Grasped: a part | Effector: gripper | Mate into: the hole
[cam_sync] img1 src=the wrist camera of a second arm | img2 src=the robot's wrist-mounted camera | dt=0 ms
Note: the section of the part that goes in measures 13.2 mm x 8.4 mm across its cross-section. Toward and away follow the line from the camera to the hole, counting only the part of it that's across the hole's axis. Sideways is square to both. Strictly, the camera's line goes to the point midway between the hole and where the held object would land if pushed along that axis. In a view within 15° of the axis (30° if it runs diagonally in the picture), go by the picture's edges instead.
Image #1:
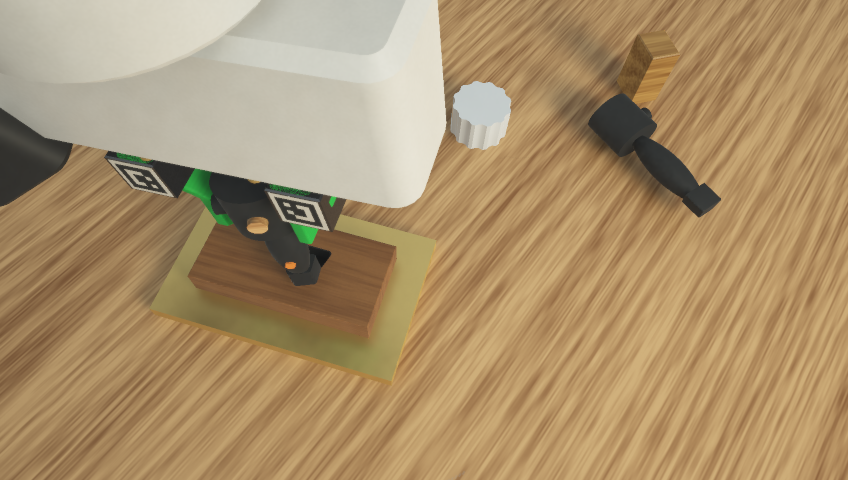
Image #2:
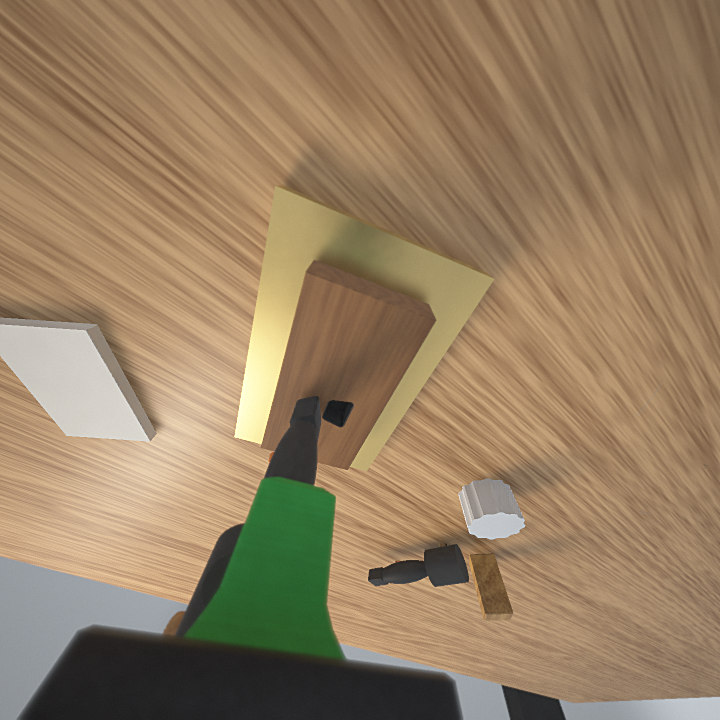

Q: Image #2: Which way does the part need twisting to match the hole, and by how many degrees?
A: Clockwise, 21°
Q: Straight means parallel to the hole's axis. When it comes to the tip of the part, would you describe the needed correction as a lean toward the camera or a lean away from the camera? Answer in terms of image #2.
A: Toward
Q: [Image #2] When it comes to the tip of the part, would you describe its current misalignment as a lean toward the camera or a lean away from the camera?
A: Away
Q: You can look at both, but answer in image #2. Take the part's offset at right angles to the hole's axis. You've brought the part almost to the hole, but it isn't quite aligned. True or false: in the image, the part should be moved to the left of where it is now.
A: False
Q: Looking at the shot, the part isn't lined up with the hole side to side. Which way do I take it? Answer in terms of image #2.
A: Right
